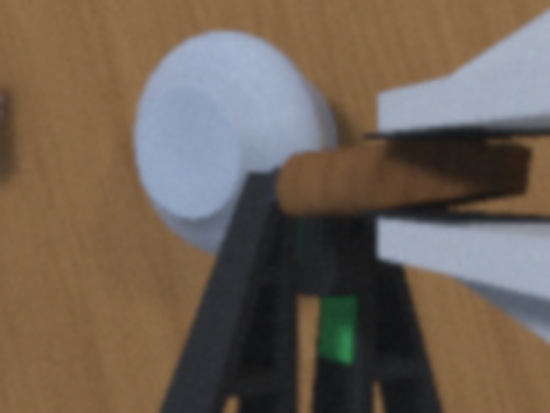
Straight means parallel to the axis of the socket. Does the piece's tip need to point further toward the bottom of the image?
No
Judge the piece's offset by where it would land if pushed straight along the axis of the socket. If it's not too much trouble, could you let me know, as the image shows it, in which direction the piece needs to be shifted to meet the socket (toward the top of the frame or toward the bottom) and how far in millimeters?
Toward the bottom of the frame, 3.9 mm
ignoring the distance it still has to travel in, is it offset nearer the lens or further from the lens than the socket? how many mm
nearer the lens, 15.9 mm
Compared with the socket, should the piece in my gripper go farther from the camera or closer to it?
It should go farther from the camera.
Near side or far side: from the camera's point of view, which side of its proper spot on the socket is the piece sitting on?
Near side
